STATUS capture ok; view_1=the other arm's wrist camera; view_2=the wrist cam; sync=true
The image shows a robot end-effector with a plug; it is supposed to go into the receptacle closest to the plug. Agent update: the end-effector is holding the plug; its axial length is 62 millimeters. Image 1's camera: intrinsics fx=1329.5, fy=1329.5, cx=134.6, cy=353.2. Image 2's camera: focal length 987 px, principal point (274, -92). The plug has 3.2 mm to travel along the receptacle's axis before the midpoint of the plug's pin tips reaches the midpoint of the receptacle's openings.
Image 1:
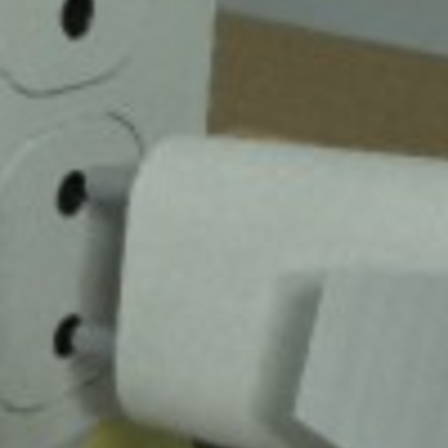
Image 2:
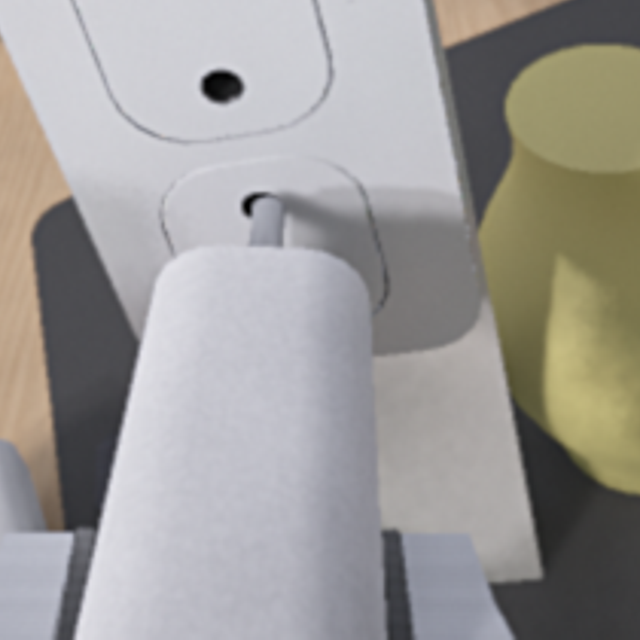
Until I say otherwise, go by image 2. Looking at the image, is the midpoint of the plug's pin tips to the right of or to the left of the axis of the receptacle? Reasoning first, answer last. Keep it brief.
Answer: Leading end at (269, 263), receptacle at (276, 254)
Gap along the axis ≈ 3.2 mm
Pushed straight in, it lands at (269, 245)
Its miss has a component of 7.3 px to the left
Scale that way ≈ 7.01 px/mm
Offset = 7.3 / 7.01 = 1.0 mm
So: Left
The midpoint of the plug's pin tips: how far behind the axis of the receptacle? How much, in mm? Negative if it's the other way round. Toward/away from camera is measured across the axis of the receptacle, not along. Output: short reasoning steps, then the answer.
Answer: Image 2: leading end at (269, 263), receptacle at (276, 254)
Image 1: leading end at (87, 260), receptacle at (70, 266)
Let g be the gap along the axis, d the offset away from image 2's camera, and s the offset to the right in image 2
s ≈ -1.0 mm
In image 2 it looks 1.3 mm out along the axis: 0.75 g + 0.66 d = 1.3
In image 1 it looks -1.4 mm across the axis (down is positive): 0.97 d - 0.24 s = -1.4
Solving: g = 3.2 mm, d = -1.7 mm
So: -1.7
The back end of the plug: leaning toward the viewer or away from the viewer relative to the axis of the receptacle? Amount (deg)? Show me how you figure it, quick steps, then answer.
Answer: If it were straight, the plug would be seen about 49° from end-on
It's seen about 42° from end-on
Its back end leans 49 - 42 = 7° toward the viewer, so its leading end points away from the viewer
So: Toward, 7°
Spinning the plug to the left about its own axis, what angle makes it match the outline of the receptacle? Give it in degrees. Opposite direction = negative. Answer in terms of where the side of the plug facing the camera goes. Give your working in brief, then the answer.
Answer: Across its leading end, its midline runs from (254, 262) to (284, 264)
Matched to the receptacle, that would run from (254, 265) to (283, 261)
So it's rolled about 13° to the right
So: +13
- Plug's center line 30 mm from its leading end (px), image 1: (298, 300)
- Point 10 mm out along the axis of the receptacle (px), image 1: (133, 289)
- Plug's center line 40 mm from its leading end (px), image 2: (246, 539)
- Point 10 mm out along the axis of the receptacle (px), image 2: (274, 313)
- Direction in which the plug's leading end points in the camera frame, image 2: [0.05, -0.37, 0.93]
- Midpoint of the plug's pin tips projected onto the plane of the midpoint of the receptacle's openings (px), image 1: (67, 253)
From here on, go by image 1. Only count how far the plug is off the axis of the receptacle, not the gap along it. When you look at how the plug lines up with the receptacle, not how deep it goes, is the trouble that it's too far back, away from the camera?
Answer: No
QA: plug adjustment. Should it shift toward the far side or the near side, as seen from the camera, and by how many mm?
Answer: Far side, 1.4 mm
